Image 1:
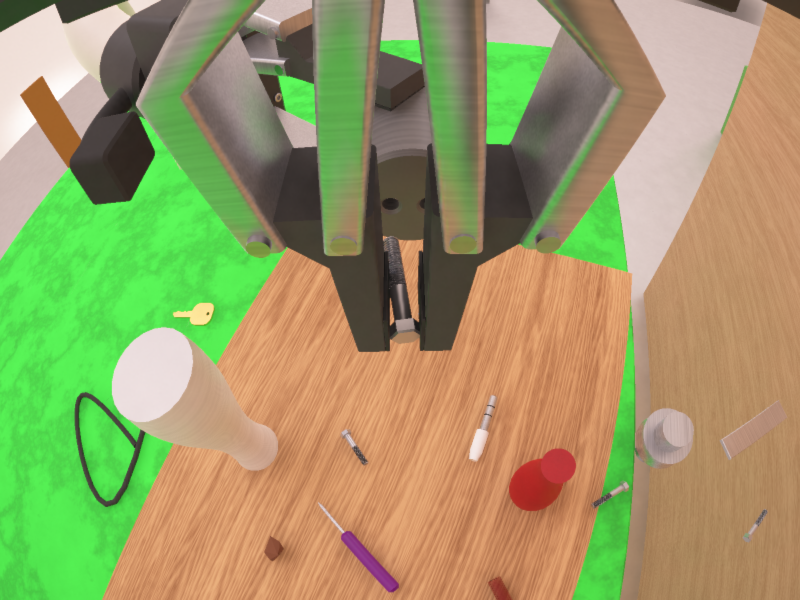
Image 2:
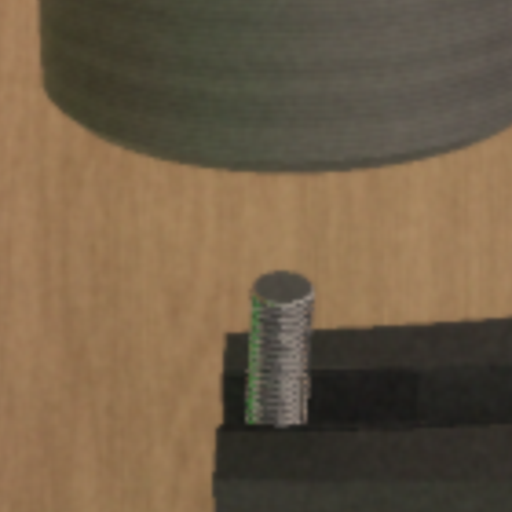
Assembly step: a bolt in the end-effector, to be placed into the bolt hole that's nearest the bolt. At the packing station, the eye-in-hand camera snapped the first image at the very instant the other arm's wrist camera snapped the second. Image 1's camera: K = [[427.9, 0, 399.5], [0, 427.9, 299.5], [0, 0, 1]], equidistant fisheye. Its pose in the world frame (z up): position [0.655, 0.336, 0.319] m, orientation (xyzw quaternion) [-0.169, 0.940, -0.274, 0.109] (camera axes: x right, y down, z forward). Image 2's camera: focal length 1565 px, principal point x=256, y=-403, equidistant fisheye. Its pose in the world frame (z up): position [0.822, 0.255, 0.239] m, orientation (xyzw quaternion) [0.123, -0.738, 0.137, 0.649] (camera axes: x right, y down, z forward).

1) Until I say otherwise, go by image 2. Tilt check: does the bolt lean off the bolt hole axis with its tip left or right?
right

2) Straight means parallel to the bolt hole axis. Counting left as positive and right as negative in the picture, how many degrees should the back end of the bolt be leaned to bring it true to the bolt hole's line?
-3°

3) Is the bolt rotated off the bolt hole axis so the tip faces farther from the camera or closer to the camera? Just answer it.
closer

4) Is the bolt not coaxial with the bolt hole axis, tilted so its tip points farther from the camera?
no

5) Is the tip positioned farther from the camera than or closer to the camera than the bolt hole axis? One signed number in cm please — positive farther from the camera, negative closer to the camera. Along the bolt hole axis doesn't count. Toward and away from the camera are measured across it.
0.0
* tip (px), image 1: x=390, y=241
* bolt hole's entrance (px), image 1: x=390, y=206
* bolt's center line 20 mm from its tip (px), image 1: x=400, y=299
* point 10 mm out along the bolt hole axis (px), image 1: x=390, y=229
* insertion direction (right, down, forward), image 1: [-0.01, -0.84, 0.54]
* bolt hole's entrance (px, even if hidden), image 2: x=278, y=112
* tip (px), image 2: x=283, y=286
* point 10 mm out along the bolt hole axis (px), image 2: x=281, y=233
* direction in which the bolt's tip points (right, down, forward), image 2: [0.03, -0.99, -0.16]
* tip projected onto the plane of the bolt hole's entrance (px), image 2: x=279, y=112
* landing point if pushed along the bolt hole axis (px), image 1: x=390, y=206

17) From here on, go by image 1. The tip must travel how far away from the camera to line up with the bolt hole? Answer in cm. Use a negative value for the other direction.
0.0

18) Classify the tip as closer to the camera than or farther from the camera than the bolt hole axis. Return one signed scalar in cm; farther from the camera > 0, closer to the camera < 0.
0.0
